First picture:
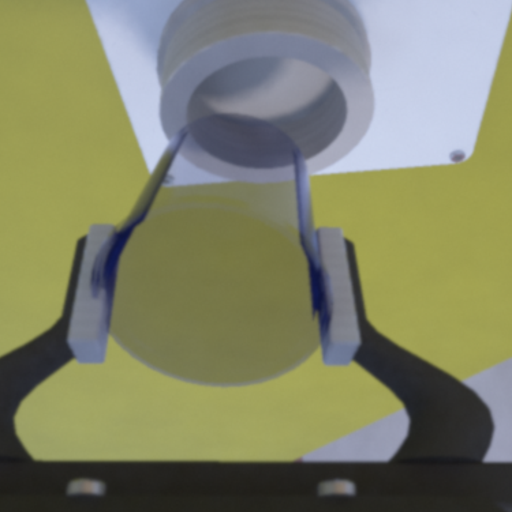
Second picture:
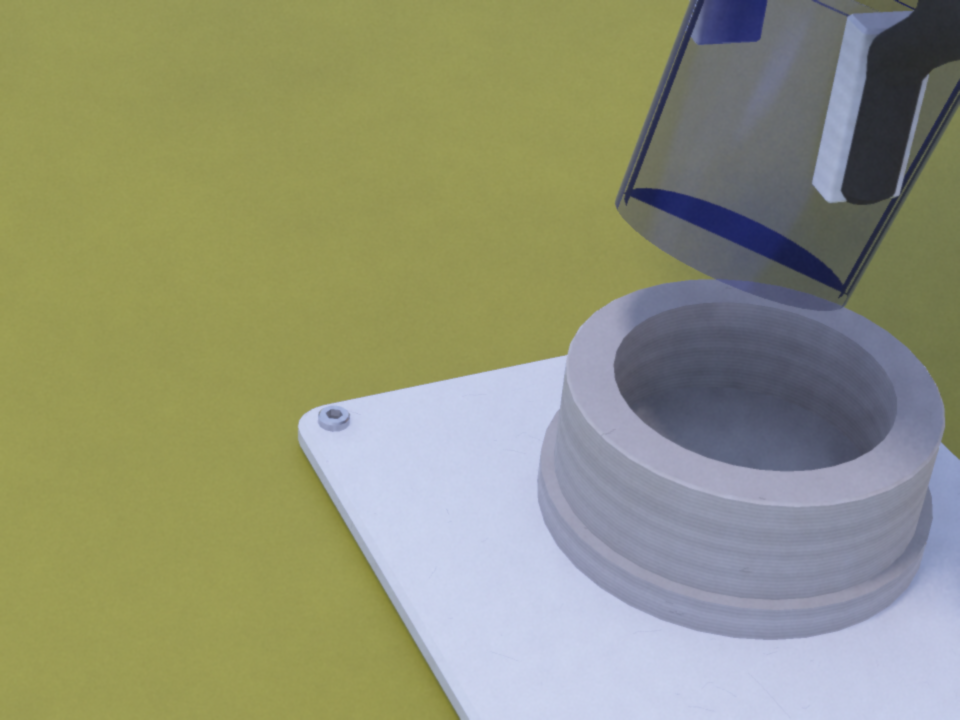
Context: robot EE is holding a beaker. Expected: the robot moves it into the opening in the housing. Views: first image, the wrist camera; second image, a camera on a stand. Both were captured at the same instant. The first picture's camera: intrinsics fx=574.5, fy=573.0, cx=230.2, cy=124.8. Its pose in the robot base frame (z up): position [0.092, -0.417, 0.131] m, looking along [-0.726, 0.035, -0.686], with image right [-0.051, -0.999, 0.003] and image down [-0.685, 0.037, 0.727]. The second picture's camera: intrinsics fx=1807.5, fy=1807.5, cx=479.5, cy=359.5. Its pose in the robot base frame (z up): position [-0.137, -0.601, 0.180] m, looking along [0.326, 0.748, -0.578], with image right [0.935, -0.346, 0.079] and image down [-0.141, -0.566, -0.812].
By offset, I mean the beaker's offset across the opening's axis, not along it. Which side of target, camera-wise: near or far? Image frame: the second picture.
Far.

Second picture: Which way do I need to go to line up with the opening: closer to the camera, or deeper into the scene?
Closer to the camera.

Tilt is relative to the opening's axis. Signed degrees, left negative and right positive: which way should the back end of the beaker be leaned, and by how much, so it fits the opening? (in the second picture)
-14°

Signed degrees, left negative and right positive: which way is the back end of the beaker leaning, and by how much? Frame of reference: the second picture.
+14°

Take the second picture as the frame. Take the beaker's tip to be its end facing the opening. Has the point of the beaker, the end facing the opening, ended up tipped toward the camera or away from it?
Toward the camera

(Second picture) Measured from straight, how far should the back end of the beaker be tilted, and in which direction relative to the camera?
16°, toward the camera

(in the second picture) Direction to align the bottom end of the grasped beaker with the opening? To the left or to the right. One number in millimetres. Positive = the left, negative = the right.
-7.0
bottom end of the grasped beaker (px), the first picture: (233, 180)
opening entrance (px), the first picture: (266, 118)
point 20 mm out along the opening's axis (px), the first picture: (270, 180)
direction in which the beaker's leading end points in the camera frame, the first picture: [0.11, -0.45, 0.89]
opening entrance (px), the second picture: (754, 381)
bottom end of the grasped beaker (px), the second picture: (731, 248)
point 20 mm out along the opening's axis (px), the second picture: (779, 265)
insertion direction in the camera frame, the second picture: [-0.08, 0.81, 0.58]
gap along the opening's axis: 17.8 mm
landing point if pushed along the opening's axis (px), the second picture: (712, 350)
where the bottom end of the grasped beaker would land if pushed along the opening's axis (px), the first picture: (232, 126)

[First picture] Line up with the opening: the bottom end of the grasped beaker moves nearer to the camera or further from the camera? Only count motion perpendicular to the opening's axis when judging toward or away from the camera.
nearer

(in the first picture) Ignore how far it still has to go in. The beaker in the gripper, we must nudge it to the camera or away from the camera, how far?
To the camera, 2.6 mm.
